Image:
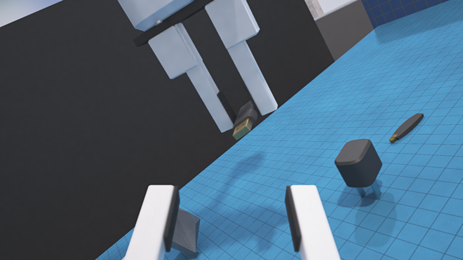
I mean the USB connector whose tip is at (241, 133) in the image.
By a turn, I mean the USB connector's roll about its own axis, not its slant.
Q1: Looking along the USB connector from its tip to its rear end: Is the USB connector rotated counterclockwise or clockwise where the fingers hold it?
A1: Counterclockwise
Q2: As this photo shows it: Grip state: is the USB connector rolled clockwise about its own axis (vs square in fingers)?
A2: No
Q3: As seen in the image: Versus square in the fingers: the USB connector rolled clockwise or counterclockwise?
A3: Counterclockwise
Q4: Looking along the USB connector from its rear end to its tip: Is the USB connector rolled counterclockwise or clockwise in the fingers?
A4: Clockwise
